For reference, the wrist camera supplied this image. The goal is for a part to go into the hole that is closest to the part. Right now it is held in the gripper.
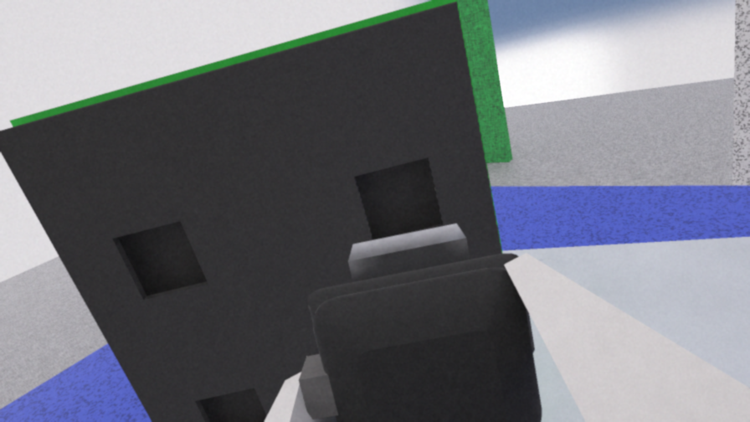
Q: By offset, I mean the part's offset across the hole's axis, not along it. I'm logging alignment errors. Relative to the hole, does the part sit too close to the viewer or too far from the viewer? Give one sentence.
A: It sits too far from the viewer.
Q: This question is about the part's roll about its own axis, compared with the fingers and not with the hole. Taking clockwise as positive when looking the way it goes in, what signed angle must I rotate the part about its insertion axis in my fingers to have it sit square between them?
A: -20.4°
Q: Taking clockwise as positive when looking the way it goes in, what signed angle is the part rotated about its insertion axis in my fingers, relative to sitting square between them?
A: 20.4°
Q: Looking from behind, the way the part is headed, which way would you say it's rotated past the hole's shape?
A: Clockwise.
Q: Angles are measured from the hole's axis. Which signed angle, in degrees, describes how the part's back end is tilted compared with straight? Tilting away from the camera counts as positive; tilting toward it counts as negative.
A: -9.1°
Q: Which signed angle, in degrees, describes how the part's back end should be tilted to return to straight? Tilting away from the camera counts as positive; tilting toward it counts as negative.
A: +9.1°
